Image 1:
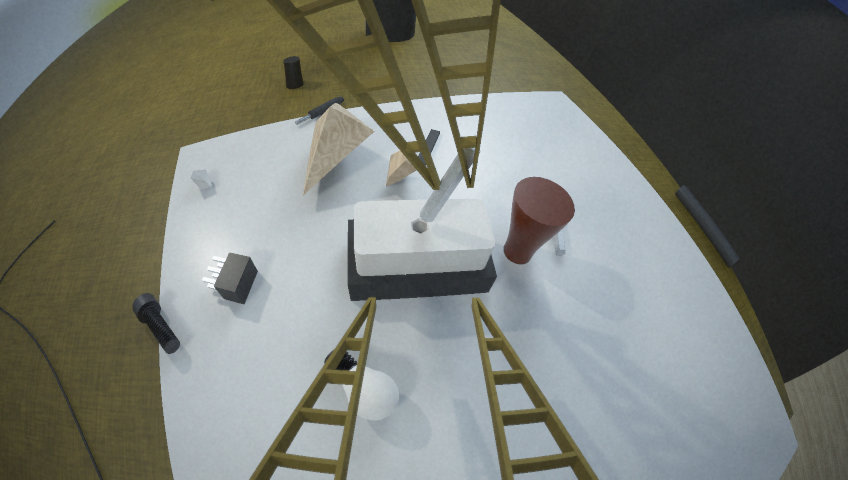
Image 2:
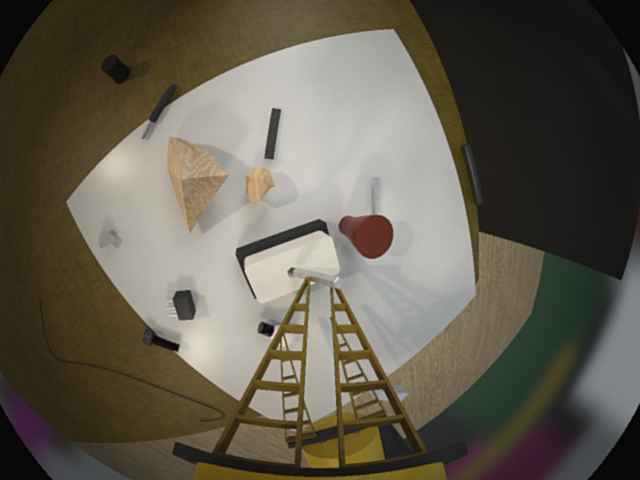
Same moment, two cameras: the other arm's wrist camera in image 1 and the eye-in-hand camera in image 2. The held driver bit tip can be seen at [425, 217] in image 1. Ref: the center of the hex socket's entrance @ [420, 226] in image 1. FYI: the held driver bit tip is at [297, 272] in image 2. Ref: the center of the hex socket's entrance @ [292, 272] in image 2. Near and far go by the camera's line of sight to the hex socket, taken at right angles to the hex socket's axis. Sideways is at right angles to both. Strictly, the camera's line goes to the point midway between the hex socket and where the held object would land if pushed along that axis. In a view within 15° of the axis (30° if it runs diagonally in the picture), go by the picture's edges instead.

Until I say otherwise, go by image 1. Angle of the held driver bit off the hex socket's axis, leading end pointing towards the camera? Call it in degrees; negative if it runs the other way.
+10

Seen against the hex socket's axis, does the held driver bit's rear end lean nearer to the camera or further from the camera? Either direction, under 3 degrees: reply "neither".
Further

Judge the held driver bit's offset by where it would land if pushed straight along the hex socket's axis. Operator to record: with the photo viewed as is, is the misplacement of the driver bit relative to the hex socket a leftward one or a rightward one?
Rightward

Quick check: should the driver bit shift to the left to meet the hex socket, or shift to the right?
It should shift to the left.

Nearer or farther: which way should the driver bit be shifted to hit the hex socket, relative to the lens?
Nearer

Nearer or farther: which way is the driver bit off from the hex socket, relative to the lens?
Farther

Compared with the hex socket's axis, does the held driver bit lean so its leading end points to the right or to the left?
Left

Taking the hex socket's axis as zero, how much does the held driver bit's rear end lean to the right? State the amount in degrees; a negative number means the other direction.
+20

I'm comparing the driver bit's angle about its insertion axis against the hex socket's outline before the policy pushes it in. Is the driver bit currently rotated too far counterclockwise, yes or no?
No.

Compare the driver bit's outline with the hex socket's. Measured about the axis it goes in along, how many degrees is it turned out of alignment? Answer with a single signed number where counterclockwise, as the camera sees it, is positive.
-14 degrees

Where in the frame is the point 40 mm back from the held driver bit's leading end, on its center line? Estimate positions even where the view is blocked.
[463, 161]

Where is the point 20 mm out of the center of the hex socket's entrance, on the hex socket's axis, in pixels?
[423, 201]

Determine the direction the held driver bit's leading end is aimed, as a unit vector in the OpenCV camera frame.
[-0.44, 0.62, 0.65]

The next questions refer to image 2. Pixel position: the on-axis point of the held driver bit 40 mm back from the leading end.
[329, 280]

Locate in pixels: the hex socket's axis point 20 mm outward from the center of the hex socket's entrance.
[298, 282]

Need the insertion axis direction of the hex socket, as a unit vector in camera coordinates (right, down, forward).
[-0.33, -0.24, 0.91]

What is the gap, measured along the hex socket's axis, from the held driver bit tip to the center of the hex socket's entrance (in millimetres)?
5.5 mm

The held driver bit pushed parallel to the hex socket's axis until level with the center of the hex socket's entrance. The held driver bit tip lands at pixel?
[295, 270]

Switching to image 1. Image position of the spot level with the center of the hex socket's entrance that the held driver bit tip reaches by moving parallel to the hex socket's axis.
[424, 223]
